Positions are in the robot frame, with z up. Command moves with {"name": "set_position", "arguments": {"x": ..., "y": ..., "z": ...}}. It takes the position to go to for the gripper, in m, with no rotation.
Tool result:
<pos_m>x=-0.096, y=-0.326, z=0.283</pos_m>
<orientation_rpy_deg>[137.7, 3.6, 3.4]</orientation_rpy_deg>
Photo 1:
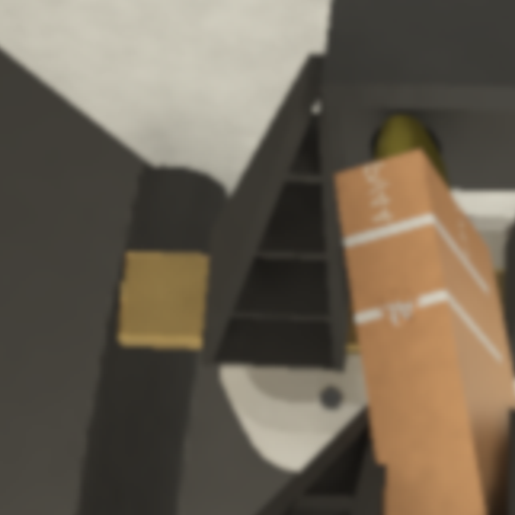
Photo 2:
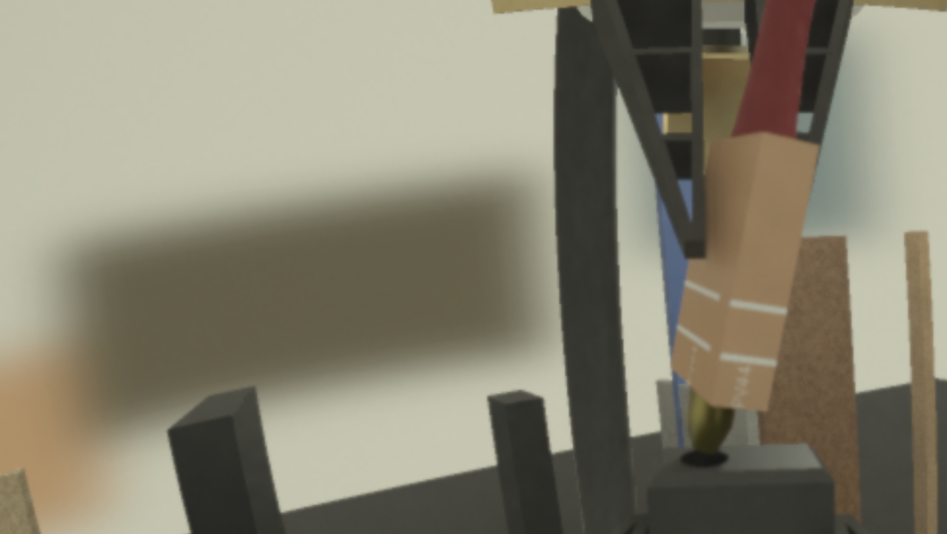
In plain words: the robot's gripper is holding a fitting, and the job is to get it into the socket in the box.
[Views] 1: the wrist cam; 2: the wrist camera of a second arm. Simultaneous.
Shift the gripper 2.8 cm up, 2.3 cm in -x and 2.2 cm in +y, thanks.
{"name": "set_position", "arguments": {"x": -0.119, "y": -0.304, "z": 0.311}}
